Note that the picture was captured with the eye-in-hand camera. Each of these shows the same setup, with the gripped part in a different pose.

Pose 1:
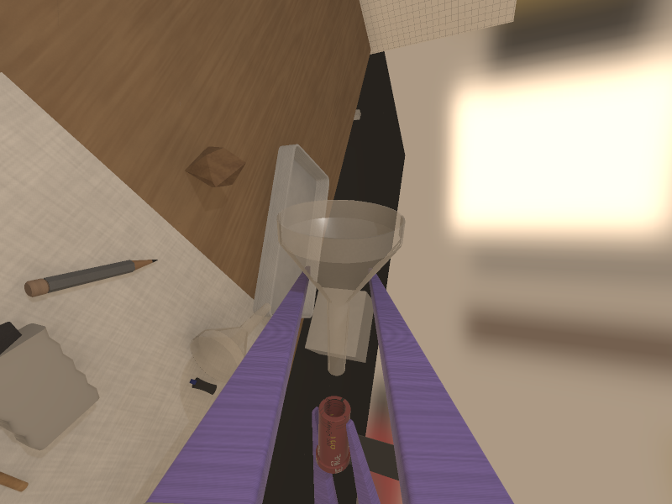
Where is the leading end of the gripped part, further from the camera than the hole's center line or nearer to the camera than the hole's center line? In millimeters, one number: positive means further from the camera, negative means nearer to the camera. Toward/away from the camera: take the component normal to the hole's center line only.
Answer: -0.3
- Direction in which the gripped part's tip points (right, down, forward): [-0.02, 0.92, 0.40]

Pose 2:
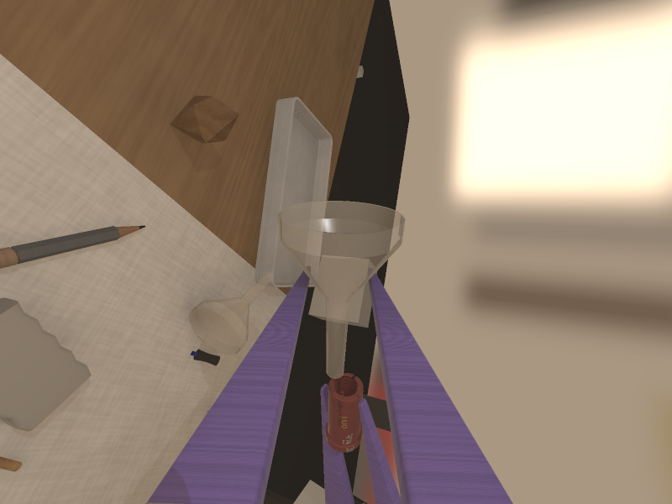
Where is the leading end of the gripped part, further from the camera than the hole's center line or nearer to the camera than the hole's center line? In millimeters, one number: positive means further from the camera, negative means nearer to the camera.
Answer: 6.8
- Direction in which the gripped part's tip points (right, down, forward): [-0.03, 0.93, 0.36]

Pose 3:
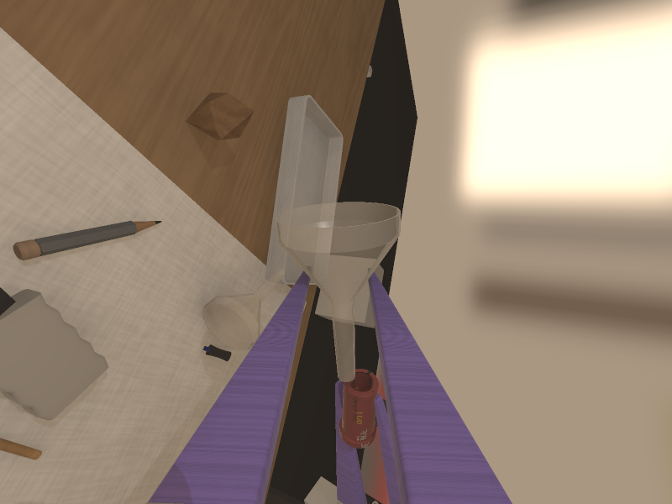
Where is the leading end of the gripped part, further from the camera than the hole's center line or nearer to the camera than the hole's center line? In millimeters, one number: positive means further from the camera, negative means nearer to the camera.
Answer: 2.1
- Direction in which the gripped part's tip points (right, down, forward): [0.06, 0.95, 0.31]

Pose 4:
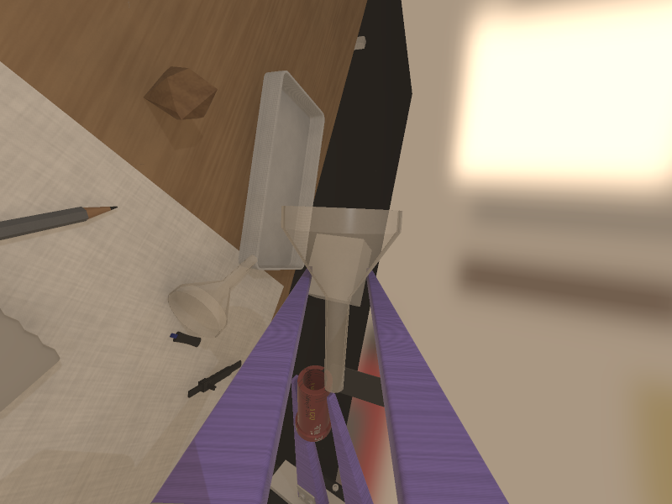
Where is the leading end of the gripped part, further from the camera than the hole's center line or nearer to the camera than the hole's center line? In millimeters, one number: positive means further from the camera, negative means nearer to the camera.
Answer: -7.8
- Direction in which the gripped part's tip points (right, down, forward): [-0.04, 0.99, 0.13]

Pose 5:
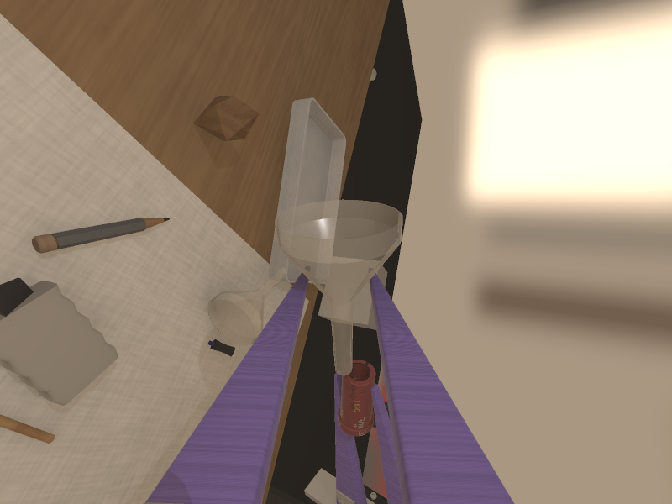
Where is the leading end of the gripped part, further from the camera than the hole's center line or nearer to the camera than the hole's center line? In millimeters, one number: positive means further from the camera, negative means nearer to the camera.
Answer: 0.6
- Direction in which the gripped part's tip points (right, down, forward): [0.04, 0.92, 0.40]

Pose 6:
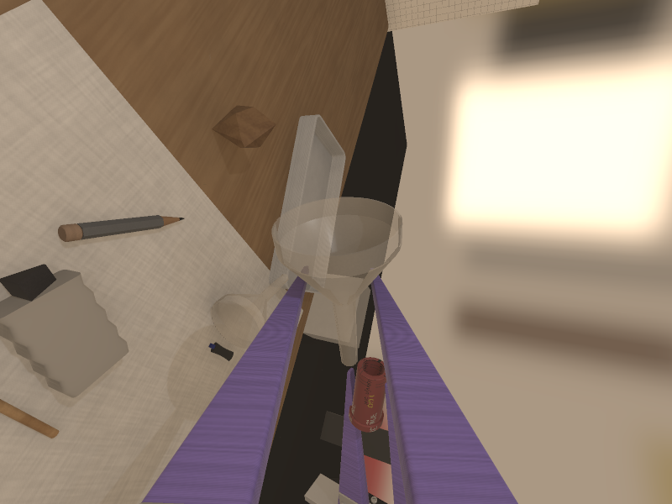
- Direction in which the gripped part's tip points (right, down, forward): [0.09, 0.85, 0.51]

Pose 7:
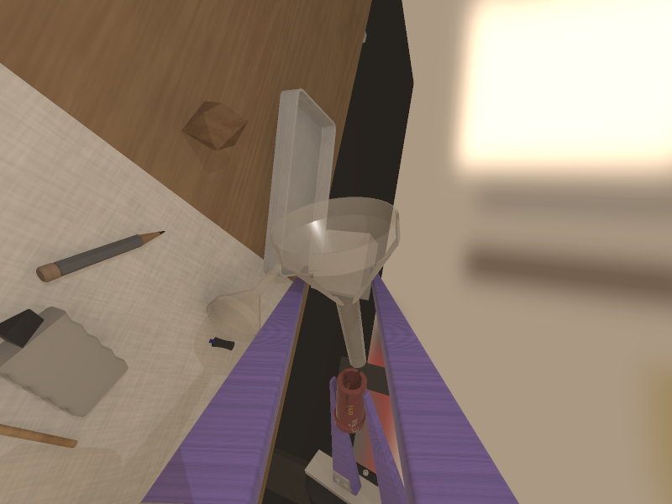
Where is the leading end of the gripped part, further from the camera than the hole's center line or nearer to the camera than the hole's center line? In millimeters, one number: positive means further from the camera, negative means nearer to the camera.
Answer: -3.0
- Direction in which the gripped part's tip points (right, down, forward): [0.15, 0.86, 0.48]

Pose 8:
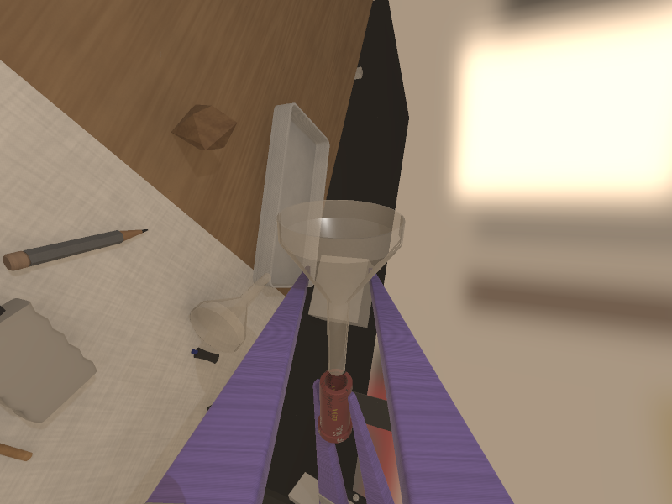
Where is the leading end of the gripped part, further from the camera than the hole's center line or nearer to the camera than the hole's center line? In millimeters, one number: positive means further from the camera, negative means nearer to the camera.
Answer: 0.0
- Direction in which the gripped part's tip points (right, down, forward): [-0.02, 0.92, 0.40]
